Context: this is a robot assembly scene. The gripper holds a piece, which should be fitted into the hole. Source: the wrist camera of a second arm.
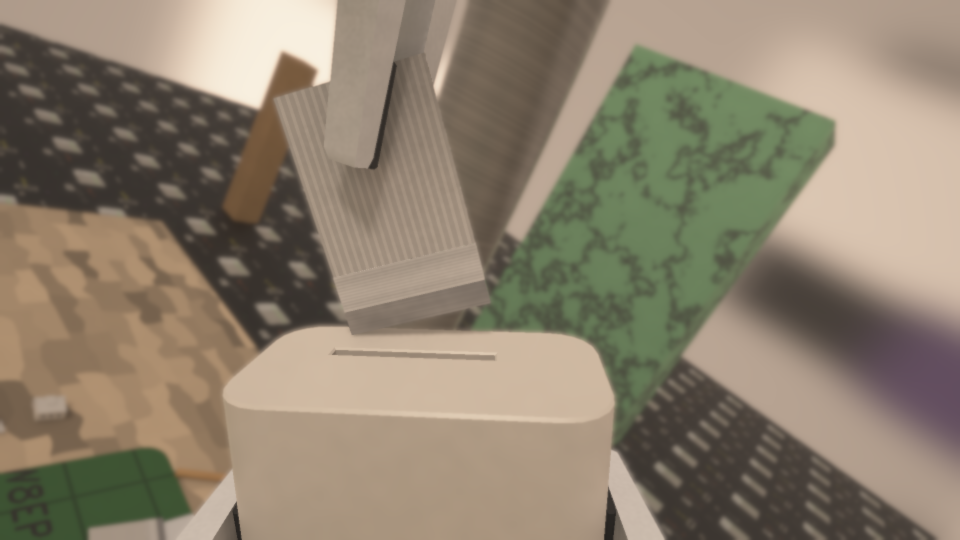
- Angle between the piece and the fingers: 29°
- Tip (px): (420, 318)
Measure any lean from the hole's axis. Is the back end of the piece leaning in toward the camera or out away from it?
away
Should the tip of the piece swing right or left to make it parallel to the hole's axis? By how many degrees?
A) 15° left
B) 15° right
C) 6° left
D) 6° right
A
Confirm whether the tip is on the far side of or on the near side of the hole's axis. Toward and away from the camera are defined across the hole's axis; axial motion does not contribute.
Far side
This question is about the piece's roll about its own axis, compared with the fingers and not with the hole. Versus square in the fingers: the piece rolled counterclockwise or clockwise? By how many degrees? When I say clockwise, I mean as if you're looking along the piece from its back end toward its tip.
Counterclockwise, 22°
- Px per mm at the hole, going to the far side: 2.7
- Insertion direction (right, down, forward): [0.00, 0.97, 0.26]
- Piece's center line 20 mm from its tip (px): (384, 198)
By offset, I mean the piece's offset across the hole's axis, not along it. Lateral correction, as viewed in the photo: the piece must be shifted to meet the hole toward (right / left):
Left
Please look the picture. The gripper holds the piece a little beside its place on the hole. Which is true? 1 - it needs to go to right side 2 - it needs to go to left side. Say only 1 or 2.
2
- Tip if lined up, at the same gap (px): (412, 333)
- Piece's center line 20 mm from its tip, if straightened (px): (417, 194)
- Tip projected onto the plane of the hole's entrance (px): (421, 336)
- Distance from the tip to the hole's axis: 6.7 mm
